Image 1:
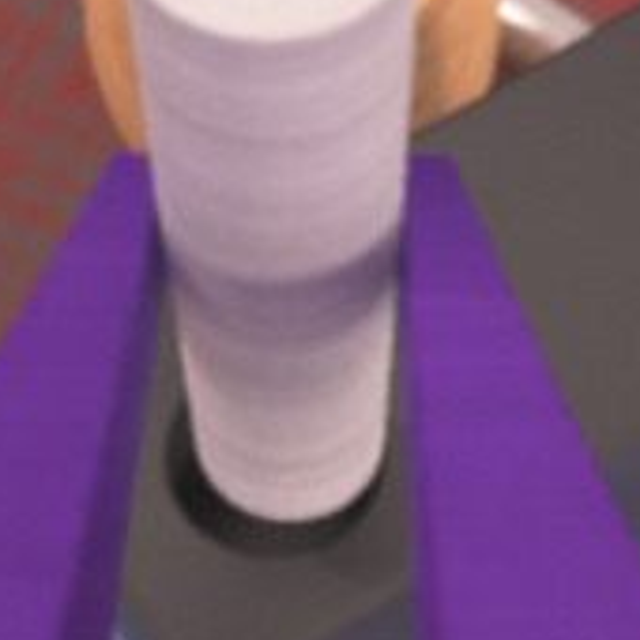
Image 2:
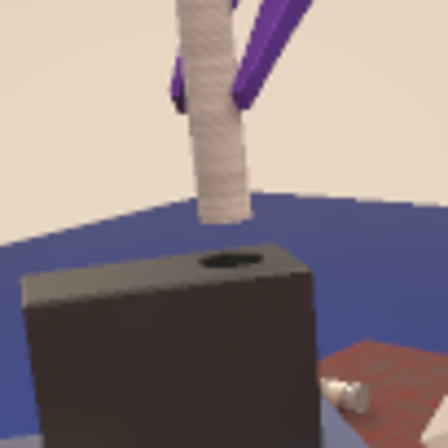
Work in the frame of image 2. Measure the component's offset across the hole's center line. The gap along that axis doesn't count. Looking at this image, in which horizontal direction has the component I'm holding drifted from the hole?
To the left.
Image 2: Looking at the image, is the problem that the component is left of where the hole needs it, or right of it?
It's left of it.
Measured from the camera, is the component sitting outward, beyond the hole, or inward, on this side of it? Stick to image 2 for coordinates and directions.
Outward
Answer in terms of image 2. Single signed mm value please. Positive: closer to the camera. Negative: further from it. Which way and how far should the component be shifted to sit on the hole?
3
